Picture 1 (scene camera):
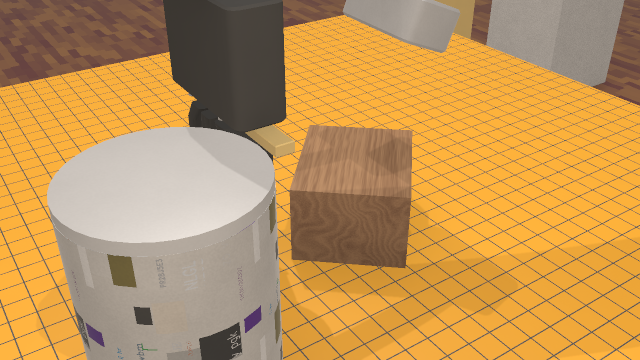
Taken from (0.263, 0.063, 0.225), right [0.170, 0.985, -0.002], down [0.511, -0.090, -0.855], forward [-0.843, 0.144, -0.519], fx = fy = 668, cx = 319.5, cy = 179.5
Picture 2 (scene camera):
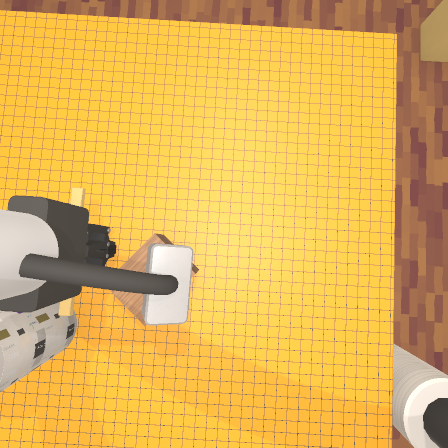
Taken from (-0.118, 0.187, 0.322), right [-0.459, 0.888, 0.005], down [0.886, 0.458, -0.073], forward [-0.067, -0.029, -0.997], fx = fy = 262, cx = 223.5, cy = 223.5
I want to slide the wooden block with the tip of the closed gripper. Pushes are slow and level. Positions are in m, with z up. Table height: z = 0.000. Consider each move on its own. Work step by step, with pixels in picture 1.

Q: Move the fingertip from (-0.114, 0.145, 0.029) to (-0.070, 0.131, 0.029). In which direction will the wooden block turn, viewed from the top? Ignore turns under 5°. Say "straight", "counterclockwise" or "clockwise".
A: Center of mass: (354, 192)
Path: (345, 129) to (337, 165)
Looking along the push, its line passes 0.012 m right of the center of mass.
Pushing on the right turns it counterclockwise.
Answer: counterclockwise

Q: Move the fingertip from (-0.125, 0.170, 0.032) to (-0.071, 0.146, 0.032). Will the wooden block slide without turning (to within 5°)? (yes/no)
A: Center of mass: (354, 192)
Path: (379, 115) to (362, 157)
The line of the push goes through the center of mass.
That leaves almost no lever to turn it.
Answer: yes

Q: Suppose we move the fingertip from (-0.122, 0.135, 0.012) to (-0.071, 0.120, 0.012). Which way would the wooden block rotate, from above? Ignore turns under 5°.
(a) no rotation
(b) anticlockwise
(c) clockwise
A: Center of mass: (354, 192)
Path: (328, 148) to (318, 189)
Looking along the push, its line passes 0.023 m right of the center of mass.
Pushing on the right turns it counterclockwise.
Answer: b

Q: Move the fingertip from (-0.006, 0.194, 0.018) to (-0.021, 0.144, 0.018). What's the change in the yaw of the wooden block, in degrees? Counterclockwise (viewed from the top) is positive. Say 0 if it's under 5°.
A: Center of mass: (354, 192)
Path: (478, 232) to (378, 225)
Looking along the push, its line passes 0.025 m left of the center of mass.
Pushing on the left turns it clockwise.
Answer: -31

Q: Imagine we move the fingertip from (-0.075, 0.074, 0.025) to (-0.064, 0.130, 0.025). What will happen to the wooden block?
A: Center of mass: (354, 192)
Path: (240, 174) to (338, 175)
Looking along the push, its line passes 0.013 m left of the center of mass.
Pushing on the left turns it clockwise.
Answer: It slides, and turns clockwise by about 15° (seen from above).
